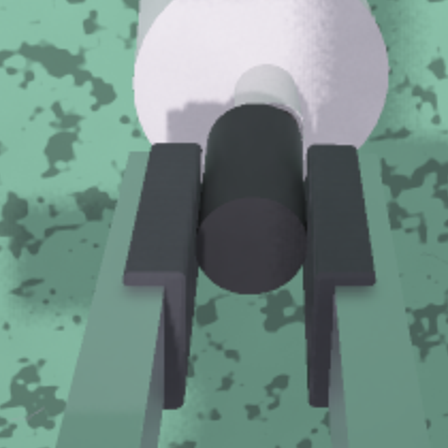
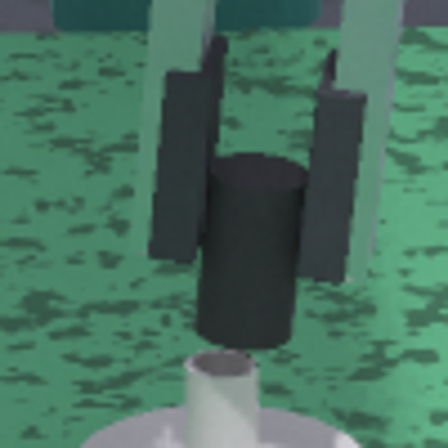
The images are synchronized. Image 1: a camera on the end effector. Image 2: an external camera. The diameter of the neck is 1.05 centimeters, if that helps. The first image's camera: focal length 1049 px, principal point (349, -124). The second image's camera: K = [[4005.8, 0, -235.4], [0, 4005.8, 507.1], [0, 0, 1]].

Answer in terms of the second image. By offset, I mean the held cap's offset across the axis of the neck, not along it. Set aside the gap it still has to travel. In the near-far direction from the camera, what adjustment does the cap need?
Move it farther from the camera.
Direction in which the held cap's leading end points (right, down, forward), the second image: [-0.04, 0.89, 0.46]
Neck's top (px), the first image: (272, 132)
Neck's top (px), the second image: (221, 362)

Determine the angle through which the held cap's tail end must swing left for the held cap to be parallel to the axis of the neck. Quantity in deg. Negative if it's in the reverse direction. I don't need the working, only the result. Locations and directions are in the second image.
5

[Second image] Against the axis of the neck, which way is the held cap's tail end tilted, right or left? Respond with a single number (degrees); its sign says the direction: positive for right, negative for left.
5
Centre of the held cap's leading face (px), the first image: (254, 145)
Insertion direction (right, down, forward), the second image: [0.04, 0.90, 0.43]
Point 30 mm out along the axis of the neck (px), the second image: (223, 170)
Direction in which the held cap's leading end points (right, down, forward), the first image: [-0.07, -0.27, 0.96]

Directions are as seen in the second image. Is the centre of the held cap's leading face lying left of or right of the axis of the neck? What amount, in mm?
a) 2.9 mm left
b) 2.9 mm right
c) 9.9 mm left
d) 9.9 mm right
b

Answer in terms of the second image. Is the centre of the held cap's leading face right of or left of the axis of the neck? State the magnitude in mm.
Right, 2.9 mm
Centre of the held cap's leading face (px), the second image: (242, 331)
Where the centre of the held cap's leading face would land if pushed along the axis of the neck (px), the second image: (242, 366)
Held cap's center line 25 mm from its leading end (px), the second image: (259, 172)
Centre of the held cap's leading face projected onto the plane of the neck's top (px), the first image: (252, 126)
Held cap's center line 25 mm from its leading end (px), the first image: (251, 246)
